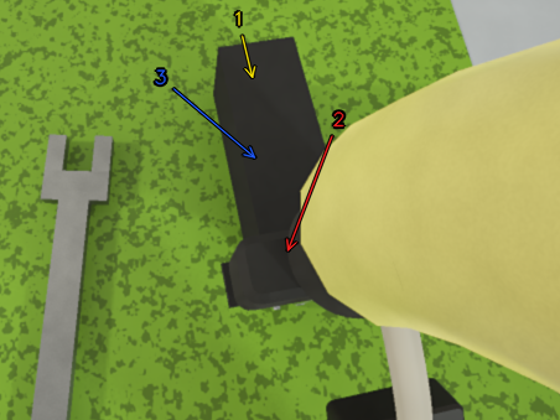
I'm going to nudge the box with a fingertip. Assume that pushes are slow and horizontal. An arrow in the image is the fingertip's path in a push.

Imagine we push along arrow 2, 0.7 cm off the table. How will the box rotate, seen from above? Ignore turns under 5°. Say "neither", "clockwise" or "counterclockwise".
clockwise
